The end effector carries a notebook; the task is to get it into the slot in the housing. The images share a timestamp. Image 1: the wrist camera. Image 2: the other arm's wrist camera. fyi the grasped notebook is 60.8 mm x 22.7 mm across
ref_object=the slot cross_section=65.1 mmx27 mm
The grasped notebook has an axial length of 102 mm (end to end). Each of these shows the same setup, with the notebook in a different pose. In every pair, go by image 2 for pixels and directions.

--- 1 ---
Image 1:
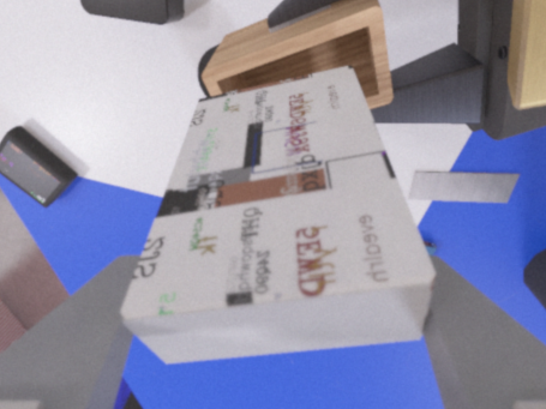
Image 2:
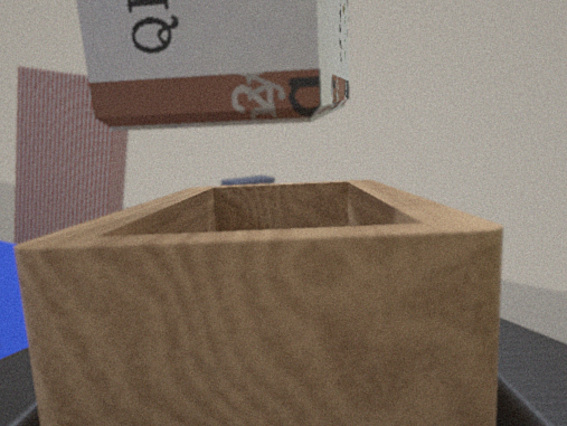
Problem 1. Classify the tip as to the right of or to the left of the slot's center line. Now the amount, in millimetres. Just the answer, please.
0.8 mm left
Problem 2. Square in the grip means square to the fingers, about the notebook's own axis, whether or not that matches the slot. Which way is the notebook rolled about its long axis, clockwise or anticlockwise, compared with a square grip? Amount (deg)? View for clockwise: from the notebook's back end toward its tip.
12.0° anticlockwise
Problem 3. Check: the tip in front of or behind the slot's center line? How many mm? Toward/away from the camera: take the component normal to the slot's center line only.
7.7 mm behind
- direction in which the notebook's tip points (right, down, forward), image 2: [0.05, 0.95, 0.30]

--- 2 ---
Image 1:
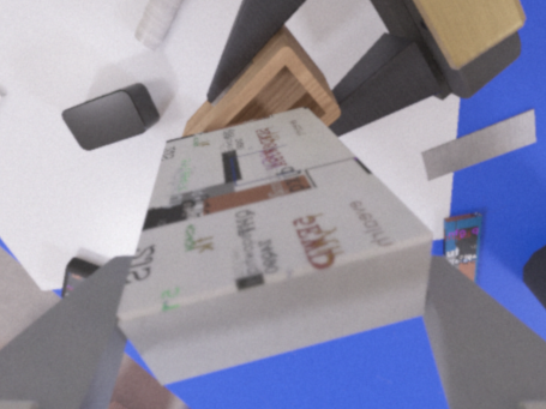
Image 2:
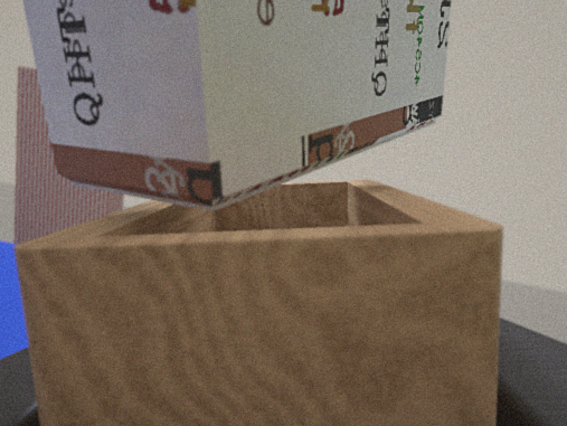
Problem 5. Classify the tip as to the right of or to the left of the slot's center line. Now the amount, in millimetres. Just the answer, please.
3.0 mm right
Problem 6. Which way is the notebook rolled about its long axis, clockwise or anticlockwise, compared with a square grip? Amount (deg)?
10.5° anticlockwise
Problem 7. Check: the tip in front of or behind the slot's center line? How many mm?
2.9 mm behind
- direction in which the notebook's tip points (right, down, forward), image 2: [0.03, 0.92, 0.39]

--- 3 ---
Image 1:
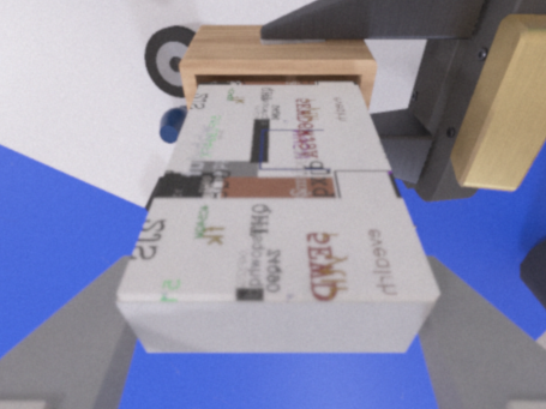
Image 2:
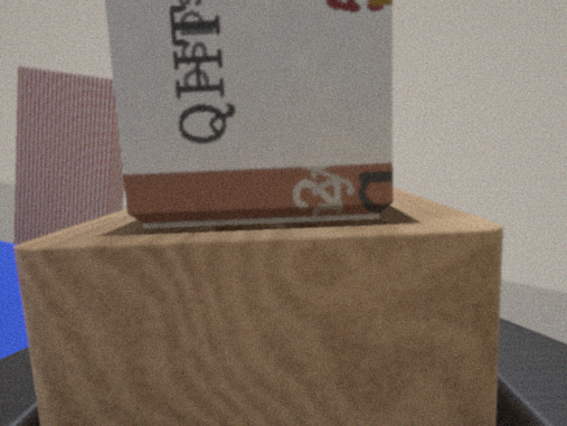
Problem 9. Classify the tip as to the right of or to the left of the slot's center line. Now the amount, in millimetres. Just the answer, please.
0.0 mm
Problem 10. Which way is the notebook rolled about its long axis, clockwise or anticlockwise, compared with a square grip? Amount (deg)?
0.0°
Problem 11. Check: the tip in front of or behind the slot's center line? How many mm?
0.0 mm
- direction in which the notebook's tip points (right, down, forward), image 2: [0.04, 0.98, 0.21]

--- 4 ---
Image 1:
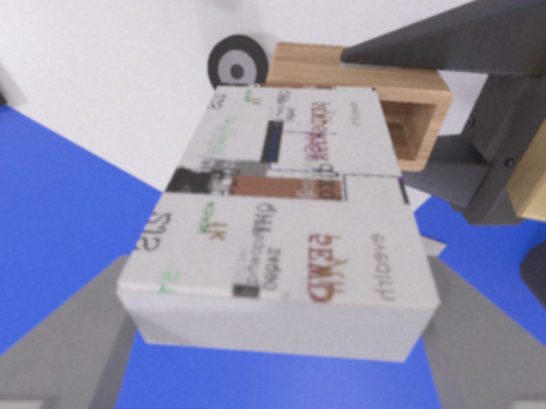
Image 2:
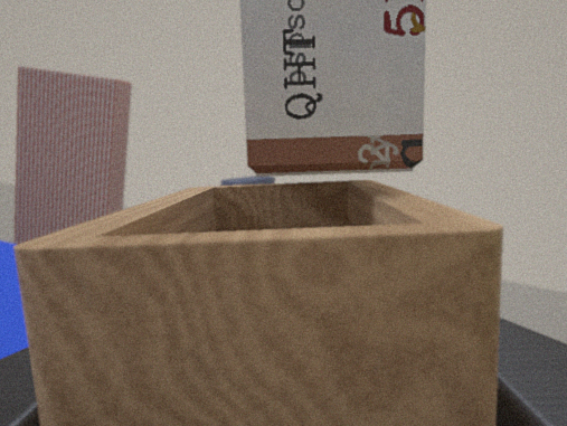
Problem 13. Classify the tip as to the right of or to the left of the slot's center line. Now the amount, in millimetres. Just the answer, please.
6.9 mm right
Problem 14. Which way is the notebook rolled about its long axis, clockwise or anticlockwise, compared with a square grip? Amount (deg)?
0.1° clockwise
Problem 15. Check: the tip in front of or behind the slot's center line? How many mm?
24.8 mm behind
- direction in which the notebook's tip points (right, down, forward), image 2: [0.03, 0.98, 0.21]

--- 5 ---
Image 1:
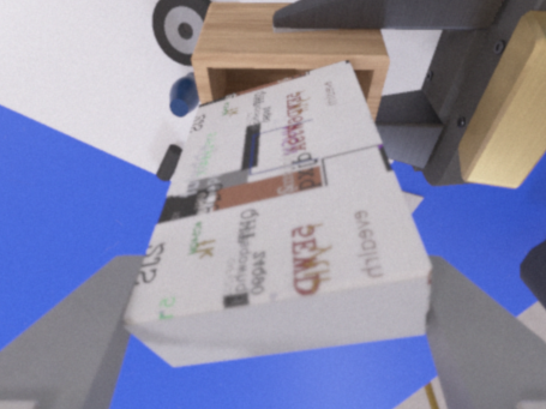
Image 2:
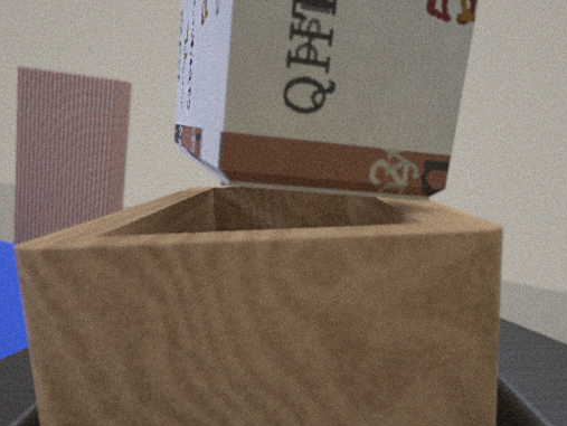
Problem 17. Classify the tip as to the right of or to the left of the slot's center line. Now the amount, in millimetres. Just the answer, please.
0.9 mm left
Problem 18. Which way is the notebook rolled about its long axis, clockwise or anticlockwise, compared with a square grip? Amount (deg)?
16.1° anticlockwise
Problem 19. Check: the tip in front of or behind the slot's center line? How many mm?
4.4 mm behind
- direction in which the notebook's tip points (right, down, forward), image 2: [-0.10, 0.96, 0.24]
